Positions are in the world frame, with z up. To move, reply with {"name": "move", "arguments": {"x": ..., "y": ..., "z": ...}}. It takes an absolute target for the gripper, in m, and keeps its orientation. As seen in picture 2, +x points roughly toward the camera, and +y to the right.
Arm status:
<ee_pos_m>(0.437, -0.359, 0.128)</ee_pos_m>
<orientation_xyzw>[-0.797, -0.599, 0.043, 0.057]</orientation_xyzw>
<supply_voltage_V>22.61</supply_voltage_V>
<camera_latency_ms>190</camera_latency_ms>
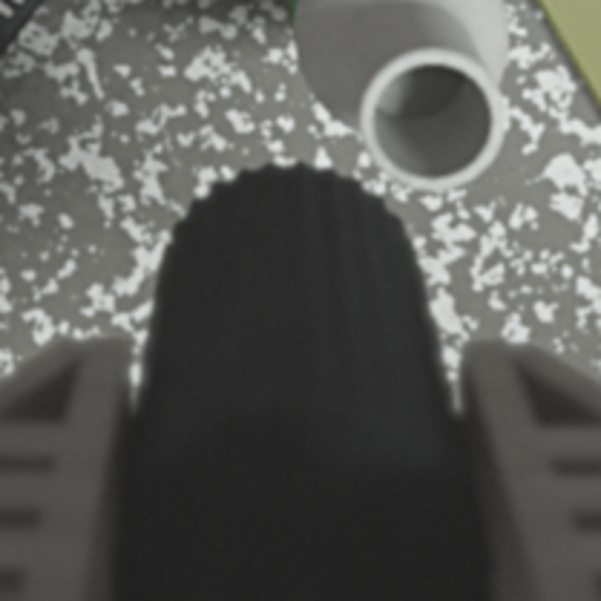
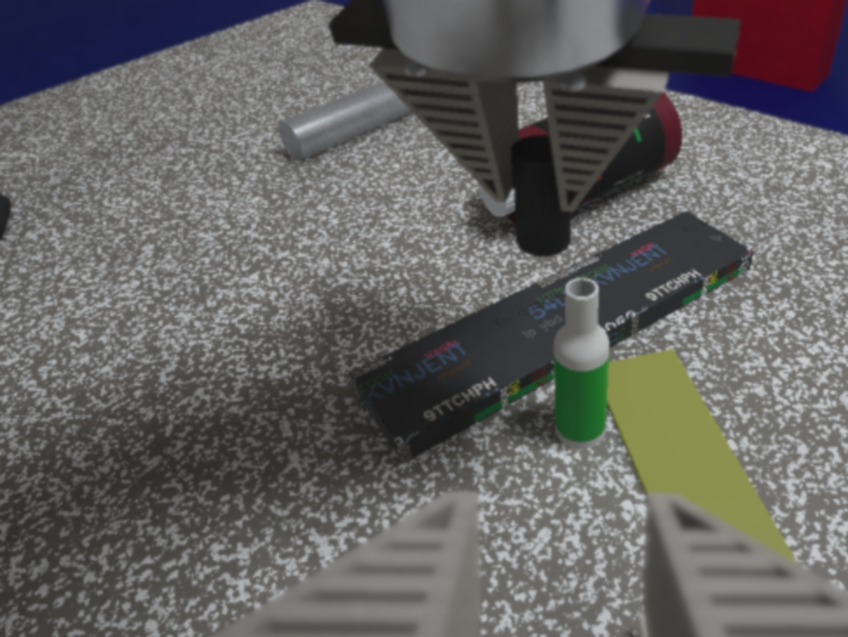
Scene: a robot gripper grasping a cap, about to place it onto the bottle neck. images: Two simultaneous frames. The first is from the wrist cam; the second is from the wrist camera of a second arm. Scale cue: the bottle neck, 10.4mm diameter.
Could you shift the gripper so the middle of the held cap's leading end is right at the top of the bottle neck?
{"name": "move", "arguments": {"x": 0.436, "y": -0.348, "z": 0.109}}
